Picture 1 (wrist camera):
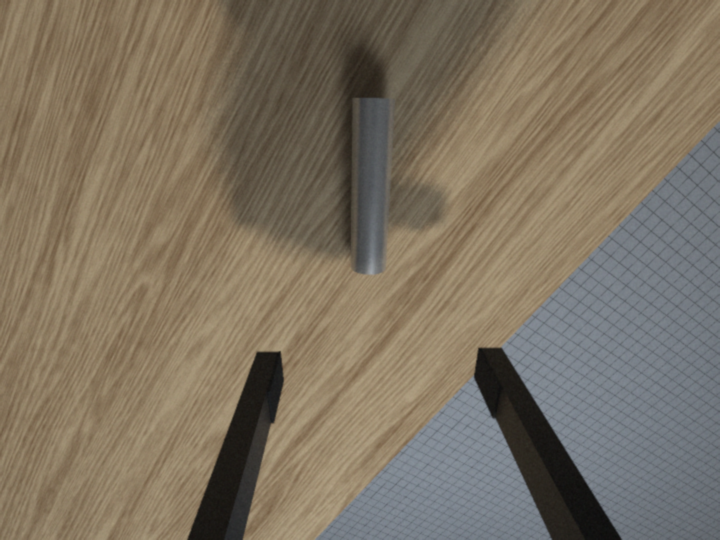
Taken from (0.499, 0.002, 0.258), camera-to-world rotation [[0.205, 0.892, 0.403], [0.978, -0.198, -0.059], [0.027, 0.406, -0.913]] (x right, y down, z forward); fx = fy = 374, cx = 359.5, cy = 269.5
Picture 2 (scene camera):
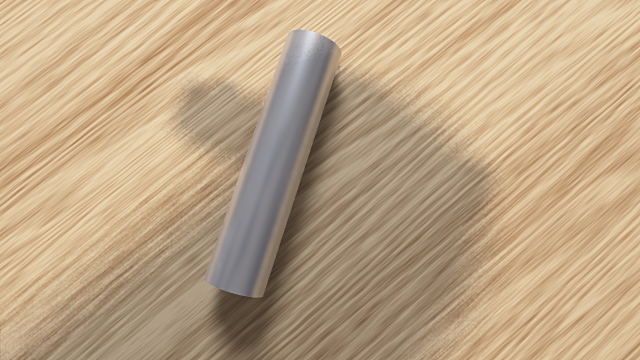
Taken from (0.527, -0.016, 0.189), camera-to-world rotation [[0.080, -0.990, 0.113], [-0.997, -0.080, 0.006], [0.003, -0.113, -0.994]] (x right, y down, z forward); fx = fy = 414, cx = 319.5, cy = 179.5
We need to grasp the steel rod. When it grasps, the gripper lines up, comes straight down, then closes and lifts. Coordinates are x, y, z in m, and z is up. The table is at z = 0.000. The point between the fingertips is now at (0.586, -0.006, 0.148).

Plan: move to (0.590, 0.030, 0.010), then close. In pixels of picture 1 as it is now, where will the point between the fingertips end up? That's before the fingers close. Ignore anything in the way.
(416, 233)

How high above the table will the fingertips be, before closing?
0.010 m

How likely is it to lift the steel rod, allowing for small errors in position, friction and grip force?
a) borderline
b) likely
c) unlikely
c

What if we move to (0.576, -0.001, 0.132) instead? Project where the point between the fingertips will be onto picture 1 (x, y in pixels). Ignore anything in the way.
(384, 318)

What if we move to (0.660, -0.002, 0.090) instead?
(402, 400)

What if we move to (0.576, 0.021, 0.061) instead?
(413, 242)

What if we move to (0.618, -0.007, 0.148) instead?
(392, 428)

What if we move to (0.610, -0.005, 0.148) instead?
(394, 414)

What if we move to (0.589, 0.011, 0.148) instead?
(426, 364)

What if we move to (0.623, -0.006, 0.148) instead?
(396, 437)

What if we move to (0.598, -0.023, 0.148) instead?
(341, 398)
